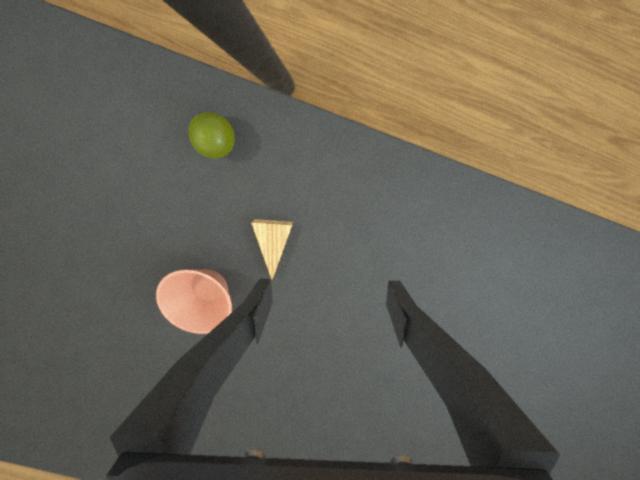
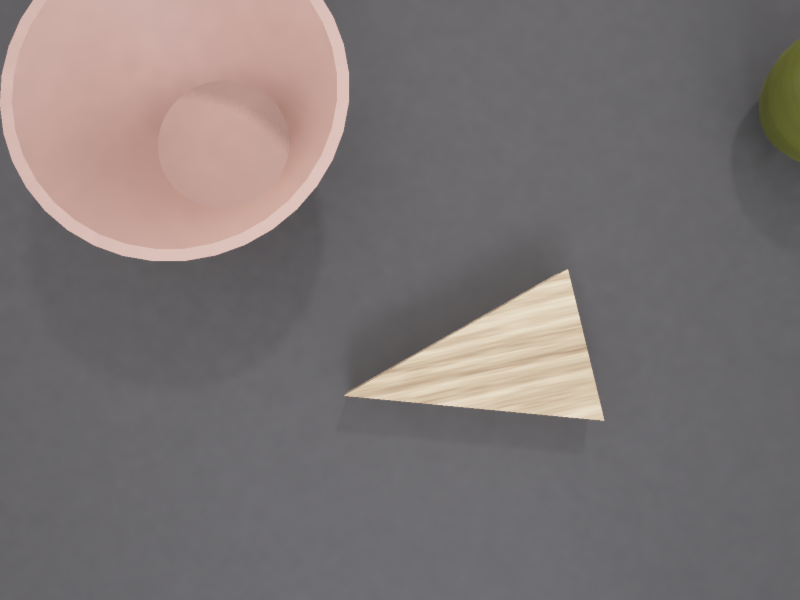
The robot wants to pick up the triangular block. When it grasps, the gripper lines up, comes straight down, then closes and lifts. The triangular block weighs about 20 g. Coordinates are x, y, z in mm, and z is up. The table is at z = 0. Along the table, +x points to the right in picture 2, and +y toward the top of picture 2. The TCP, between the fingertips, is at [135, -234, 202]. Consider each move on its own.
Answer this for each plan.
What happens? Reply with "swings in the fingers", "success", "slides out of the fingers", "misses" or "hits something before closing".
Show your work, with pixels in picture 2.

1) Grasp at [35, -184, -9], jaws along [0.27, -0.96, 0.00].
Open fingertips: [384, 303] and [431, 474]
Their height above the table: -9 mm
Way in: a finger hits the table at [402, 294].
Answer: hits something before closing

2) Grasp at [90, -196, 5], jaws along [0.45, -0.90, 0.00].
Open fingertips: [521, 340] and [610, 512]
Their height above the table: 5 mm
Way in: a finger hits the triangular block at [507, 348].
Answer: hits something before closing
